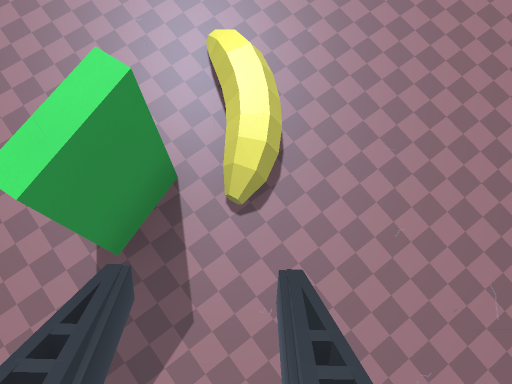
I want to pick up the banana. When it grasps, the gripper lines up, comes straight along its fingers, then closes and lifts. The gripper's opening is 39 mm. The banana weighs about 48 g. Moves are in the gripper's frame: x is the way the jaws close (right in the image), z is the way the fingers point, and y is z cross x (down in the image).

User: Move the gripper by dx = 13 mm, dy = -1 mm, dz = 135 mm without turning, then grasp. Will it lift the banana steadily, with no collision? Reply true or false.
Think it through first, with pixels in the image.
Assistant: Open fingertips: [219, 123] and [288, 125]
Their height above the table: 11 mm
Way in: clear.
The fingers overlap it by 24 mm from their tips.
Width at the pads: 30 mm
Once gripped, the pads press on it head-on.
Weight: about 48 g
Center of mass: [246, 104]
The pads can hold that.
Answer: true
